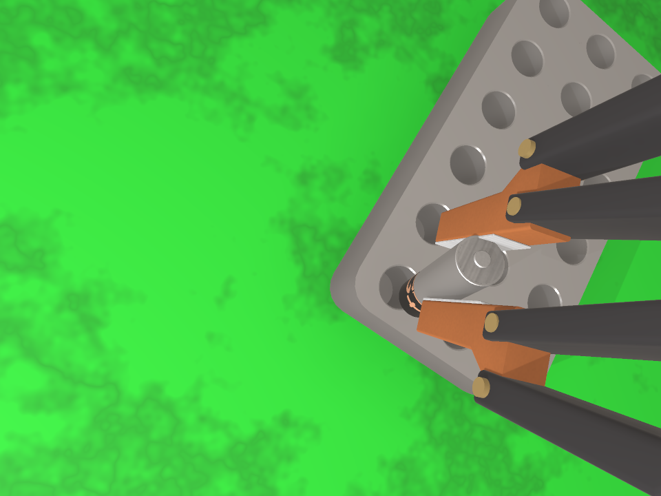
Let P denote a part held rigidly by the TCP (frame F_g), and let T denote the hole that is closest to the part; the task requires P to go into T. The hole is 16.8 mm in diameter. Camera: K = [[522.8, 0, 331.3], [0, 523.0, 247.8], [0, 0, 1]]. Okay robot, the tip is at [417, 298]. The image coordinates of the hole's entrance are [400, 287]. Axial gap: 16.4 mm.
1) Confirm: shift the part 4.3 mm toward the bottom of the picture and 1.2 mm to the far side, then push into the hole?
Not yet. That move goes the wrong way. Swing the part's back end 11 degrees toward the bottom of the picture and 6 degrees to the far side, pivoting on its tip. Shift the part 4.3 mm toward the top of the picture and 1.2 mm to the far side. Then guide it straight in.
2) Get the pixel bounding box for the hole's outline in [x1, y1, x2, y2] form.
[380, 265, 419, 308]
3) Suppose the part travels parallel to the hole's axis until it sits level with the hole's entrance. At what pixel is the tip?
[398, 298]
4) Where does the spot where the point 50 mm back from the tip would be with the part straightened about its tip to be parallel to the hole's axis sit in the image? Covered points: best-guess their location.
[503, 295]
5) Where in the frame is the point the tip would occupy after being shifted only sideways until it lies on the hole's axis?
[419, 285]
